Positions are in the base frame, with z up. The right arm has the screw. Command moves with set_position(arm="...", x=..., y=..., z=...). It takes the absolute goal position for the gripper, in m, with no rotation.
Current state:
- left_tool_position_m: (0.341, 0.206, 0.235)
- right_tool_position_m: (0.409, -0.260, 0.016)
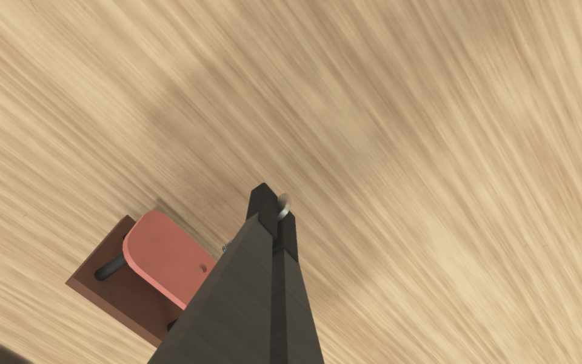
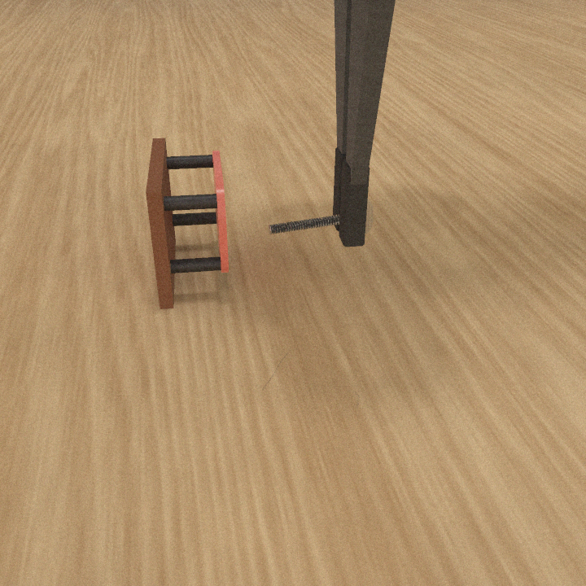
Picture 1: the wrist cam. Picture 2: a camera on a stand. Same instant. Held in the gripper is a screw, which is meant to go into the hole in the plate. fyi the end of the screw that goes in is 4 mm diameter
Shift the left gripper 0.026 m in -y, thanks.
set_position(arm="left", x=0.341, y=0.180, z=0.235)
